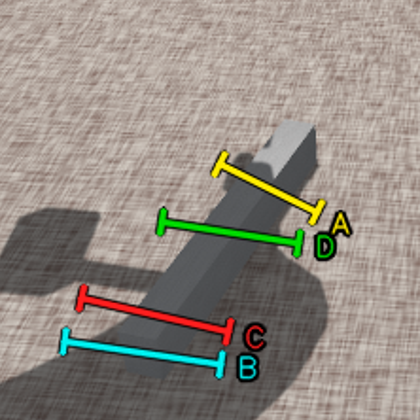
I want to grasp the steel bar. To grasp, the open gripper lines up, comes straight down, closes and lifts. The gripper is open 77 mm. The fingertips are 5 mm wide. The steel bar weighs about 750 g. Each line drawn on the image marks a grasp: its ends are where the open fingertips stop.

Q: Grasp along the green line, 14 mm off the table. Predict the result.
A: It's held firmly, and lifts cleanly.
